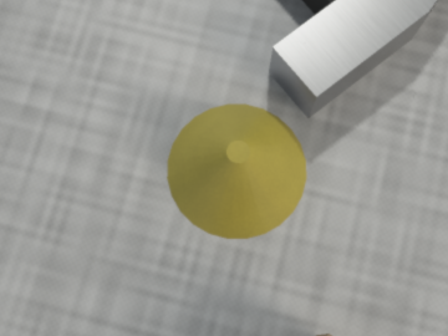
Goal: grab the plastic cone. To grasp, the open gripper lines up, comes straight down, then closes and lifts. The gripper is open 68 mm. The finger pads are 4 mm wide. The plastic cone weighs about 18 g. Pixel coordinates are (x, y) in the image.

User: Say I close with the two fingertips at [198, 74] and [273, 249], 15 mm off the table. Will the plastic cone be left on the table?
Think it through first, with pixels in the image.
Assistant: Way in: clear.
The fingers overlap it by 10 mm from their tips.
They meet a corner or a slope.
That's too steep for friction to hold.
Answer: Yes.
